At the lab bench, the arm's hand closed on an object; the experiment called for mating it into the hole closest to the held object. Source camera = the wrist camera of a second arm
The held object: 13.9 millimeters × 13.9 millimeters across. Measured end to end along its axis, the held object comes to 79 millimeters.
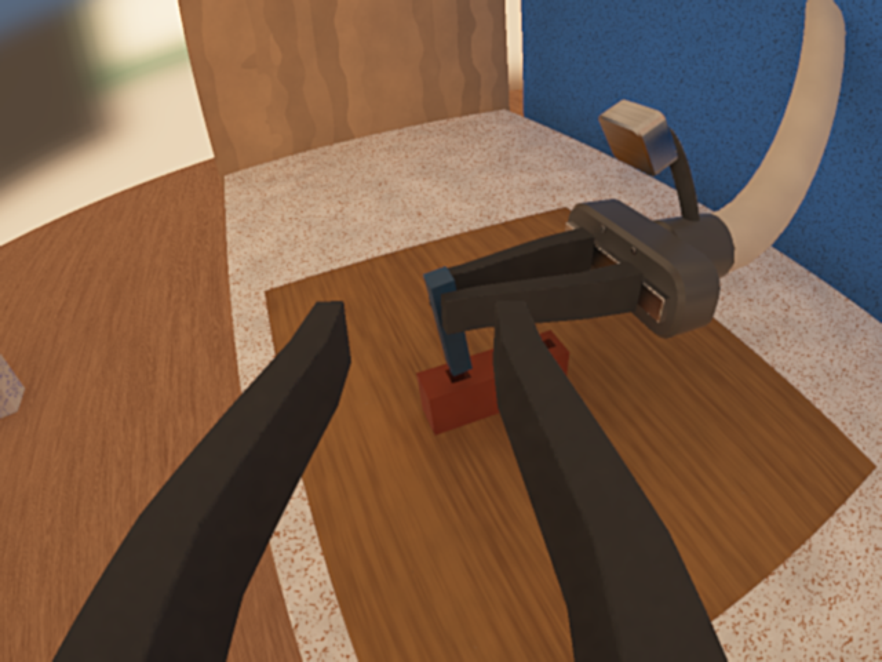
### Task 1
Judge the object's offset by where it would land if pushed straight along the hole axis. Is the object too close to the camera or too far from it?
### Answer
Too close
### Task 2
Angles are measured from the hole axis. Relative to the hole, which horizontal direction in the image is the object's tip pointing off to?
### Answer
Right
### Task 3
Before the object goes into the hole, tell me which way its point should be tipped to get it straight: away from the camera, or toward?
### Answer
Toward
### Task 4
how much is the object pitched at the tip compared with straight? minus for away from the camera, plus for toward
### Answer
-7°
